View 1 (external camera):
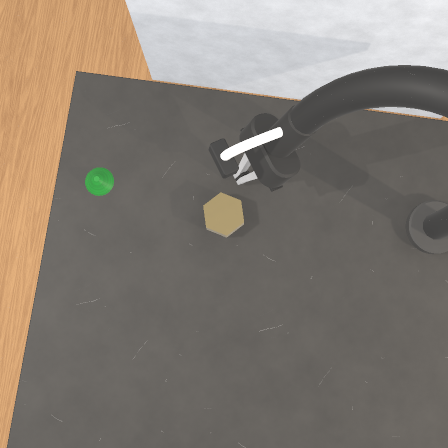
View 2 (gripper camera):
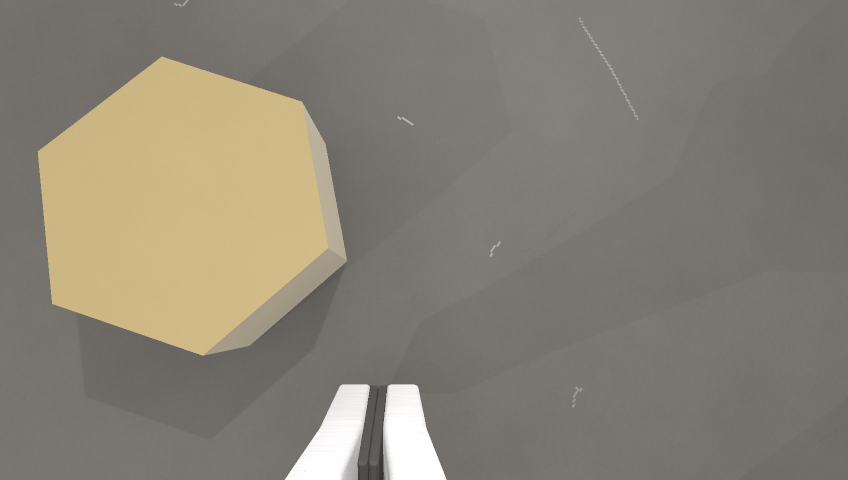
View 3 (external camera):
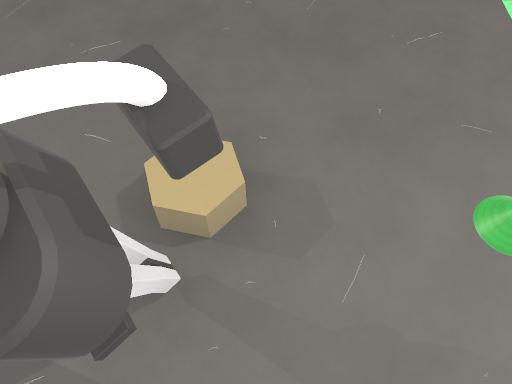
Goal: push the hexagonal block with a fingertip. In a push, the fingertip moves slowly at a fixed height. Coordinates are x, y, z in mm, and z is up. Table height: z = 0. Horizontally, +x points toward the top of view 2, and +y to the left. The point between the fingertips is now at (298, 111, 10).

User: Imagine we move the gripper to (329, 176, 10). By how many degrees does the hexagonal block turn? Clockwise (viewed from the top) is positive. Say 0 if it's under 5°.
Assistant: 45

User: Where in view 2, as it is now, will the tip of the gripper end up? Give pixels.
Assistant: (136, 288)

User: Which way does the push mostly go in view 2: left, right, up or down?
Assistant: left

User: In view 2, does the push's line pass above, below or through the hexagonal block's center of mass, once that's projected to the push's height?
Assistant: Below it
